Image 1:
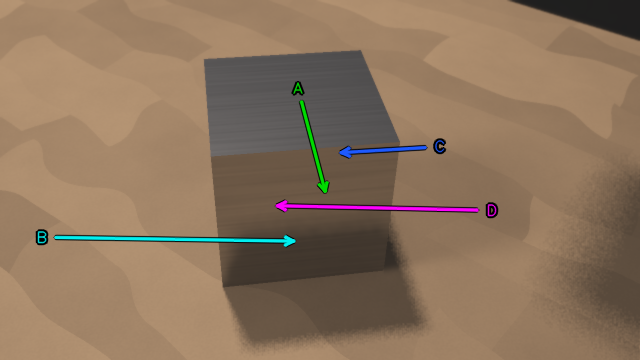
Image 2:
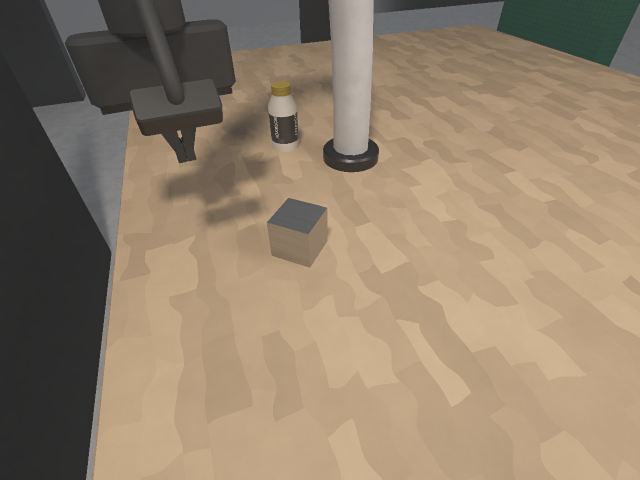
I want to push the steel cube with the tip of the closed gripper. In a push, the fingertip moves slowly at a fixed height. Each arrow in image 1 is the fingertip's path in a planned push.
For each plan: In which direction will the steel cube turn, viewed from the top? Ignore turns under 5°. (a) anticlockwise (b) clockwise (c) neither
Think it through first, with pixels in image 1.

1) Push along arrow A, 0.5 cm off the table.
Center of mass: (293, 165)
Path: (301, 101) to (325, 191)
Looking along the push, its line passes 1.2 cm left of the center of mass.
Pushing on the left turns it clockwise.
Answer: b
